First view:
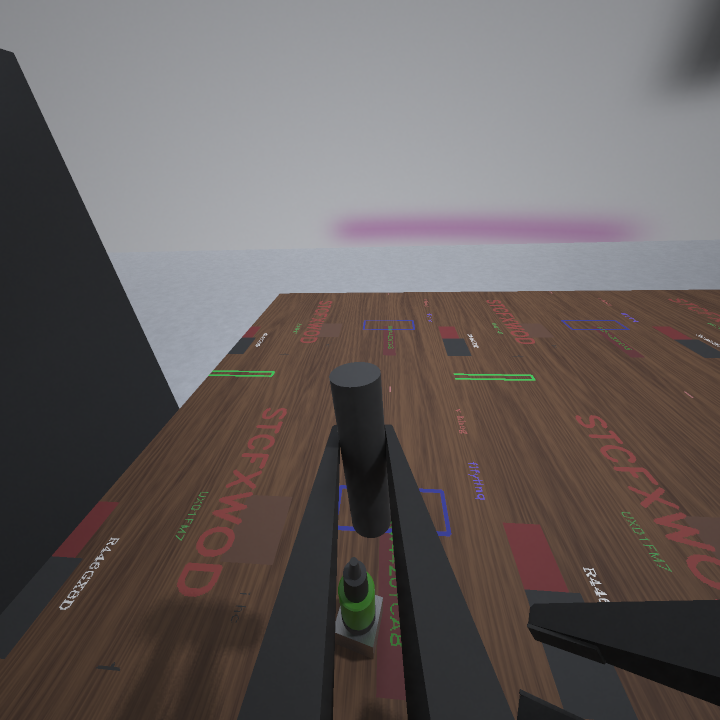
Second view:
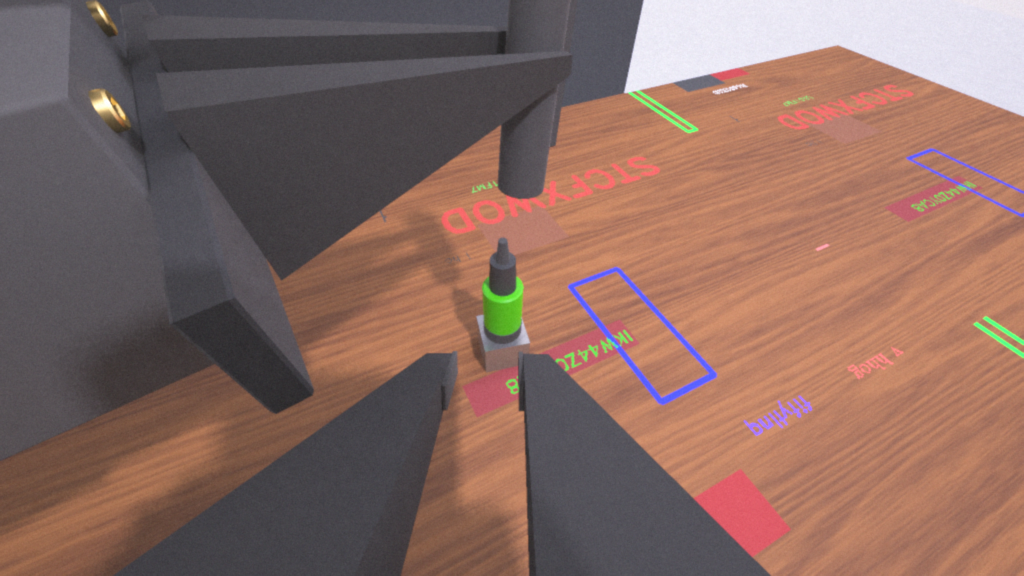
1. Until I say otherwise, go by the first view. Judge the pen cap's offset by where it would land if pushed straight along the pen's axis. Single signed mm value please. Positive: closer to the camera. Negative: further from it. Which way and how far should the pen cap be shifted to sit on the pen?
1.1
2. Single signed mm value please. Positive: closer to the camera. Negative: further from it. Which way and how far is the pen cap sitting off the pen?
-1.1
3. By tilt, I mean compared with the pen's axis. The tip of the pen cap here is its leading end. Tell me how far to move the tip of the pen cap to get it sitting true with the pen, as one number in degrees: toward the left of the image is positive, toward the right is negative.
3°
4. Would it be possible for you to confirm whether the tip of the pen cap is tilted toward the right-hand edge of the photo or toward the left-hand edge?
It is tilted toward the right-hand edge.
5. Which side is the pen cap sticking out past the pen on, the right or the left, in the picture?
right
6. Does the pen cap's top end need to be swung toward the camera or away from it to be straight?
The top end needs to be swung toward the camera.
